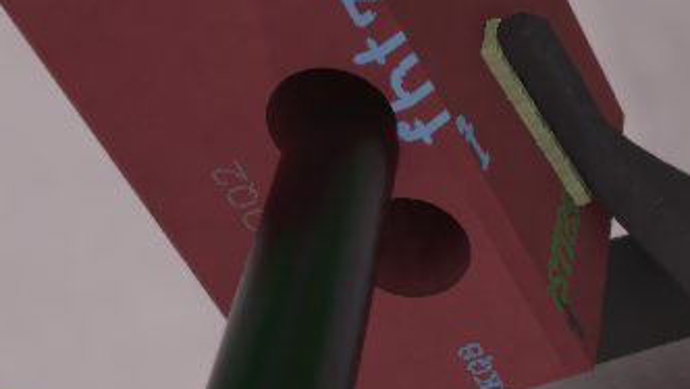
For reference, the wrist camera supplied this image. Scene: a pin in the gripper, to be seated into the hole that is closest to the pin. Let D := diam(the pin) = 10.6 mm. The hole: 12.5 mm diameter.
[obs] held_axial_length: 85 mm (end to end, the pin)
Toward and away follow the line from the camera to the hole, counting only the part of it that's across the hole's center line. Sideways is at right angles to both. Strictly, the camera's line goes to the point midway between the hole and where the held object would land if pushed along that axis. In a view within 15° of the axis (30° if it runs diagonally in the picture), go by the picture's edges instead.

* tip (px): (343, 149)
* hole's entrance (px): (331, 124)

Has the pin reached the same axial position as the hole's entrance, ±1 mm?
yes
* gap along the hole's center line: 0.9 mm
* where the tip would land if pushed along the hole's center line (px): (345, 144)
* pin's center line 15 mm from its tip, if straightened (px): (299, 249)

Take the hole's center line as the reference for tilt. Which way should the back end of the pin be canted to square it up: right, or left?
It should be canted left.

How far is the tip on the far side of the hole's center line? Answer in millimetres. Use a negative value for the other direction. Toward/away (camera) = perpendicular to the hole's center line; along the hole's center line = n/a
1.6

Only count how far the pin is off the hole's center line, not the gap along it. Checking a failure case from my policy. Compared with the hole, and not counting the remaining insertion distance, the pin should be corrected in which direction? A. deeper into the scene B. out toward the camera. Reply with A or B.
B
